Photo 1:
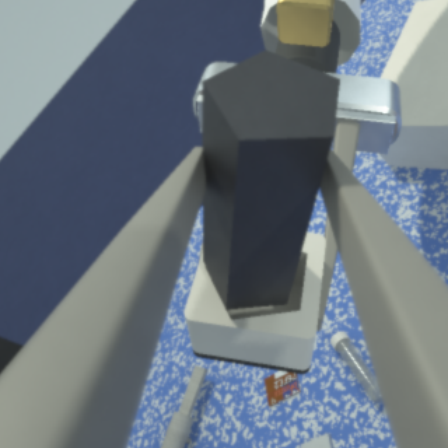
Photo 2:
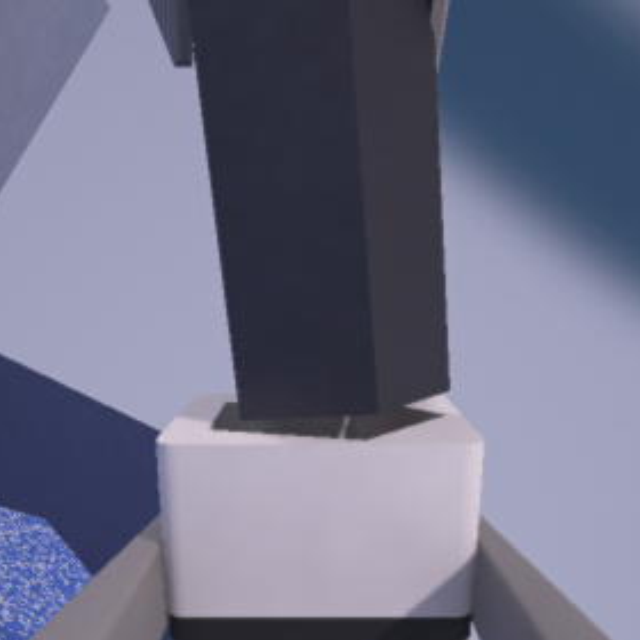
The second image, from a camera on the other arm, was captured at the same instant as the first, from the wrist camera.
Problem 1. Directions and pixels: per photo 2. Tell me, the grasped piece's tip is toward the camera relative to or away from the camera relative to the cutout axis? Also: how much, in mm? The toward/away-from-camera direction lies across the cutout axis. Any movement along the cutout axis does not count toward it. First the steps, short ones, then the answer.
Photo 2: tip at [337, 401], cutout at [320, 415]
Photo 1: tip at [251, 270], cutout at [259, 274]
Let g be the gap along the axis, d the offset away from photo 2's camera, and s the offset to the right in photo 2
s ≈ 2.8 mm
In photo 2 it looks 2.2 mm out along the axis: 0.98 g + 0.18 d = 2.2
In photo 1 it looks 1.5 mm out along the axis: 0.54 g - 0.83 d + 0.16 s = 1.5
Solving: g = 2.2 mm, d = 0.2 mm
Answer: 0.2 mm away
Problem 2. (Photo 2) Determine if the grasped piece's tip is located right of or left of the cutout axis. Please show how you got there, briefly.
Tip at [337, 401], cutout at [320, 415]
Gap along the axis ≈ 2.2 mm
Pushed straight in, it lands at [337, 414]
Its miss has a component of 17.2 px right
Scale that way ≈ 6.08 px/mm
Offset = 17.2 / 6.08 = 2.8 mm
Answer: Right
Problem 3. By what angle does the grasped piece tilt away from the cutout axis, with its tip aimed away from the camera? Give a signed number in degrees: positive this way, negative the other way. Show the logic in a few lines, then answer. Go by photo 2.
If it were straight, the grasped piece would be seen about 81° from end-on
It's seen about 82° from end-on
Its rear end leans 82 - 81 = 1° away from the camera, so its tip points toward the camera
Answer: -1
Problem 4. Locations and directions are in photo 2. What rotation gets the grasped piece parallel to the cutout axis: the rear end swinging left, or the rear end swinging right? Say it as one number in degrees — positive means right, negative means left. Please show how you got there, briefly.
Tip at [337, 401]
50 mm back along its center line: [306, 54]
If it were straight, that would be at [339, 50]
The difference has a component of 33.0 px left
At about 6.97 px/mm, that's 33.0 / 6.97 = 4.7 mm
Its rear end leans asin(4.7 / 50) = 5° that way, so its tip points right
Answer: 5
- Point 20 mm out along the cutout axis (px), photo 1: [258, 242]
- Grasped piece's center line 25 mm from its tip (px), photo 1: [257, 231]
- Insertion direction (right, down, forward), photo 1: [-0.01, 0.68, 0.73]
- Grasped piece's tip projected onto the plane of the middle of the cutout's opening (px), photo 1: [251, 273]
